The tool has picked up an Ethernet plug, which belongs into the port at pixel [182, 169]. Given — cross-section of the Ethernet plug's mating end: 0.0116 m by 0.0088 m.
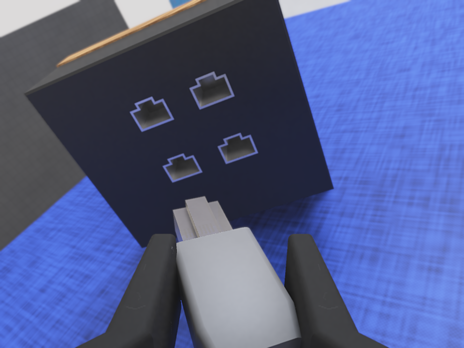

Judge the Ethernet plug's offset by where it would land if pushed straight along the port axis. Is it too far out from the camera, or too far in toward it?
Too far in toward the camera, 21.2 mm.
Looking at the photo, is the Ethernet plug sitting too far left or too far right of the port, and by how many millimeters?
Too far right, 6.5 mm
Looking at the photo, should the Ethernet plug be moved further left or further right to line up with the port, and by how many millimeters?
Further left, 6.5 mm
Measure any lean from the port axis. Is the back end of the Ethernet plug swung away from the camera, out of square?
No
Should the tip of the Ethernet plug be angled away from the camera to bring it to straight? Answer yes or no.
no
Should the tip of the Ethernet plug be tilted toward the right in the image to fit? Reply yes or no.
yes
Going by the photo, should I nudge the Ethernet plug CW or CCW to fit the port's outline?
Nudge it 22° CCW.
